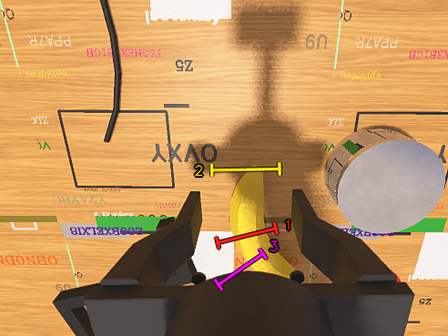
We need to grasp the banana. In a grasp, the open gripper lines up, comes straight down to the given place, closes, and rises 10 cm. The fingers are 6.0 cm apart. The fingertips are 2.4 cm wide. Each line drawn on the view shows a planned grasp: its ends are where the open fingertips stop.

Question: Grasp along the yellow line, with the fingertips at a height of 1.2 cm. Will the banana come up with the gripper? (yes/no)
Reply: no
